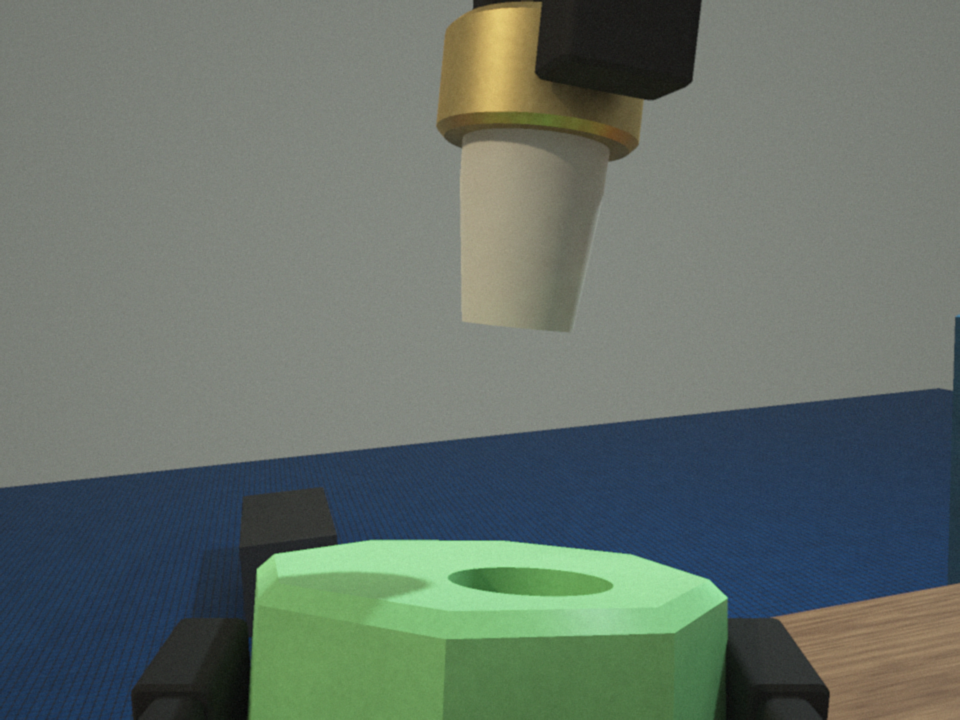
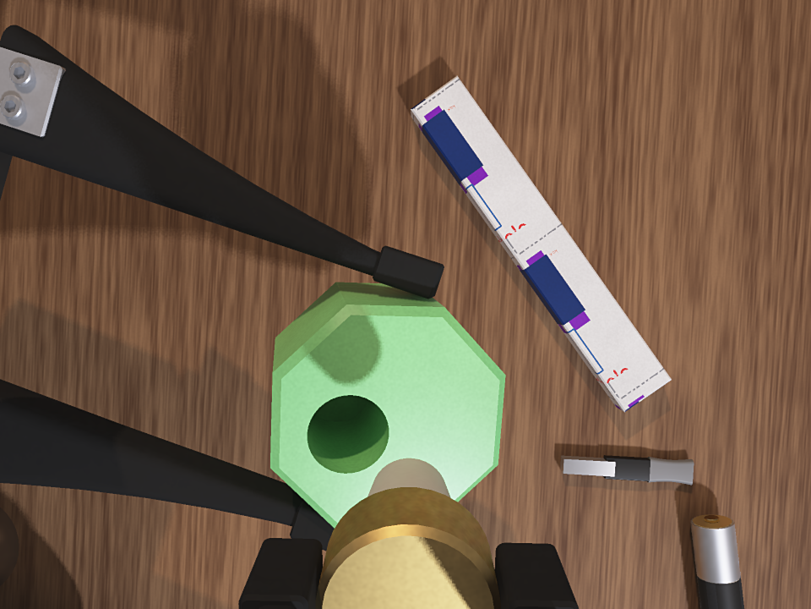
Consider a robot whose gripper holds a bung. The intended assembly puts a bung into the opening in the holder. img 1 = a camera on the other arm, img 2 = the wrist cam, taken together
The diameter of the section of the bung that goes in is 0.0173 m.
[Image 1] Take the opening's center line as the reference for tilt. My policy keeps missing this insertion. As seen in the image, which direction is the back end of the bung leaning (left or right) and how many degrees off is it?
Right, 4 degrees
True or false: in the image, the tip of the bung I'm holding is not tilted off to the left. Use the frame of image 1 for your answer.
False
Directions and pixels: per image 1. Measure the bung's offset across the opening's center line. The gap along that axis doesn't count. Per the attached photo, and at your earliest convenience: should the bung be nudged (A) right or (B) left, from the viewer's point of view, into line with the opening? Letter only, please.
A
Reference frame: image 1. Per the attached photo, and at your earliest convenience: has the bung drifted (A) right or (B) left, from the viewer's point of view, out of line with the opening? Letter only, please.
B
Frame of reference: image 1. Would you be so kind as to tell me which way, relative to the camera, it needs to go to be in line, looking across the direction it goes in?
Toward the camera
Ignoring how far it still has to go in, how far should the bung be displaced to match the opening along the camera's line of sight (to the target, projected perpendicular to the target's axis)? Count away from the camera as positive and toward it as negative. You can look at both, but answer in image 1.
-8.0 mm
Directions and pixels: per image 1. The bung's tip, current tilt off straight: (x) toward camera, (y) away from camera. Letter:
y
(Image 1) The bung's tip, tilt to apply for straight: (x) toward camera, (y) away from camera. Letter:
x
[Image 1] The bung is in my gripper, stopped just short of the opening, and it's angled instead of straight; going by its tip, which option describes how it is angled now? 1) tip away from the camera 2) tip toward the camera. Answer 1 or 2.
1
